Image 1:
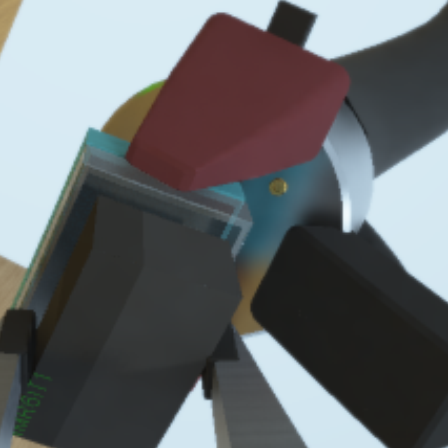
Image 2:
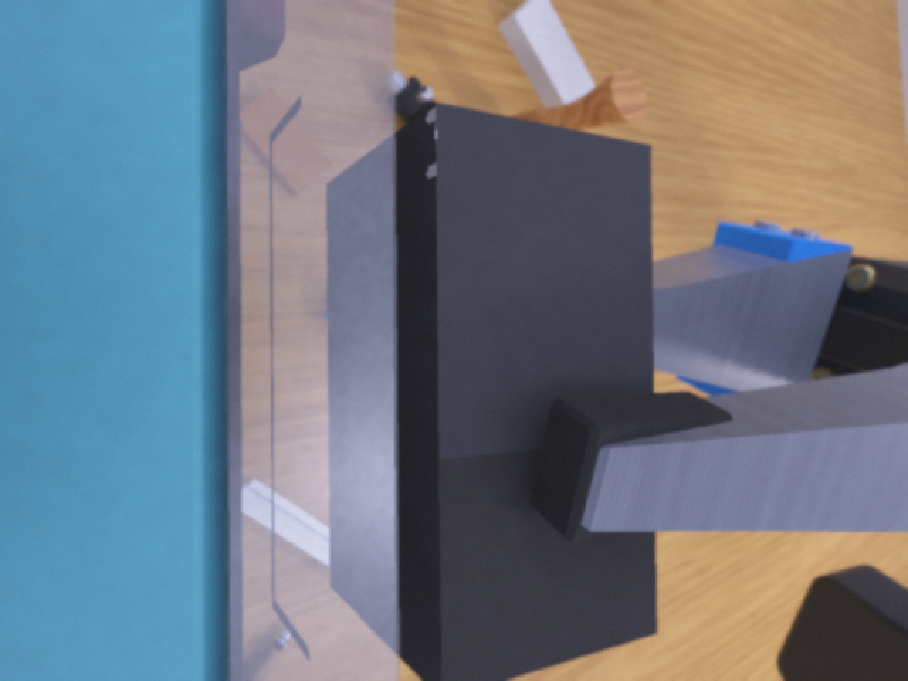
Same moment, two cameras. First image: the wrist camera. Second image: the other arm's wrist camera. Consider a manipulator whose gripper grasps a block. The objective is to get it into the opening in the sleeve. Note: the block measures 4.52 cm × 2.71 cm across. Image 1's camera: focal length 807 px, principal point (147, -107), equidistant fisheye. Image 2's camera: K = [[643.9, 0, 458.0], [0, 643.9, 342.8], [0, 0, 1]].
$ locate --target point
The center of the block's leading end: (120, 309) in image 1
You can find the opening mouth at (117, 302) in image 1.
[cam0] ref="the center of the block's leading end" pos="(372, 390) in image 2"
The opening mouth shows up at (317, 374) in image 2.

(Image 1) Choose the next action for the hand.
It's lined up and straight, so push it straight in.

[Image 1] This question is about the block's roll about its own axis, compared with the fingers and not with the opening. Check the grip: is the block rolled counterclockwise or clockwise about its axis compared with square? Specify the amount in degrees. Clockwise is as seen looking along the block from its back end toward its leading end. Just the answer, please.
Clockwise, 20 degrees
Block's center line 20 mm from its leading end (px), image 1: (118, 364)
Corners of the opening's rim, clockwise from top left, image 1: (87, 172), (242, 227), (144, 410), (2, 363)
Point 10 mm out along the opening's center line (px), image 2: (417, 372)
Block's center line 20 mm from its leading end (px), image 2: (544, 383)
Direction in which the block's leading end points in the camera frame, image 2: [-0.87, 0.00, -0.49]
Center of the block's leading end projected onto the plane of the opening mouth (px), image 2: (317, 393)
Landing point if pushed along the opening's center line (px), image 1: (120, 296)

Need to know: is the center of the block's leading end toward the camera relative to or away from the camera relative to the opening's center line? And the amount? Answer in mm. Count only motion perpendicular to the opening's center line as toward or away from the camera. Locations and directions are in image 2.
Away, 0.1 mm

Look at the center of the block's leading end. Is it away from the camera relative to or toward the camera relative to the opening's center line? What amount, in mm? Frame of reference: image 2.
Away, 0.1 mm
